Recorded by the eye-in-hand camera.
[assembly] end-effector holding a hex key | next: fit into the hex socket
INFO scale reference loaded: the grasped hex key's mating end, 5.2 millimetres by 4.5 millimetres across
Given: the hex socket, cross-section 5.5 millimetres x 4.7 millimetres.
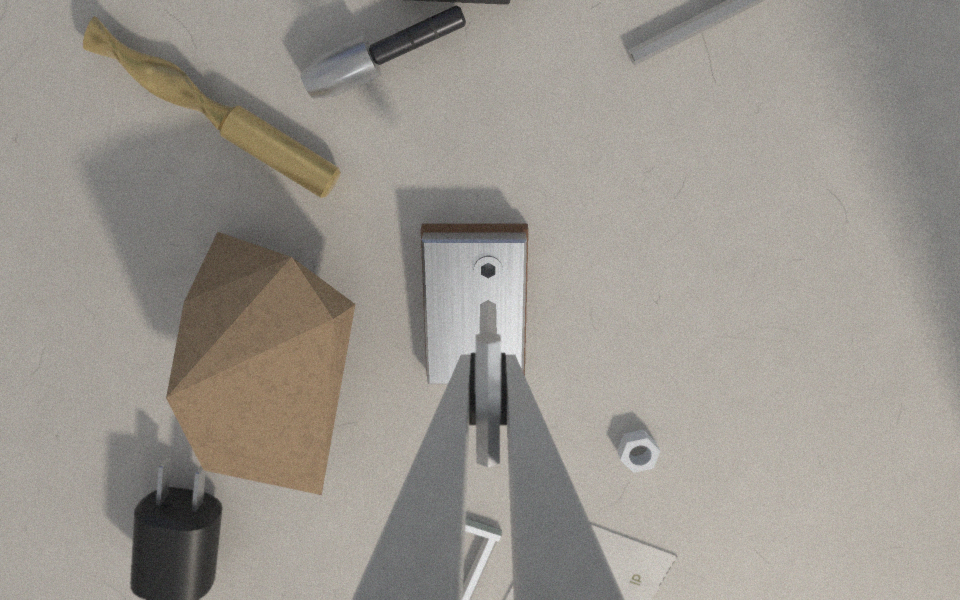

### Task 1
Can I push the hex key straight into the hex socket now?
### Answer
Yes. It's lined up and straight, so guide it straight in.
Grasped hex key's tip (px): x=488, y=307
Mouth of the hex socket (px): x=488, y=270
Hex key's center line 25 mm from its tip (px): x=488, y=348
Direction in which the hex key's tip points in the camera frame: [0.00, -0.40, 0.92]
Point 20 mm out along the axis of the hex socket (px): x=488, y=294
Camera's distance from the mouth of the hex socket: 21.8 cm
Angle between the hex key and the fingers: 0°
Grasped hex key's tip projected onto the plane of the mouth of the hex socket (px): x=487, y=270
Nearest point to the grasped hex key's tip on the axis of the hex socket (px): x=488, y=307
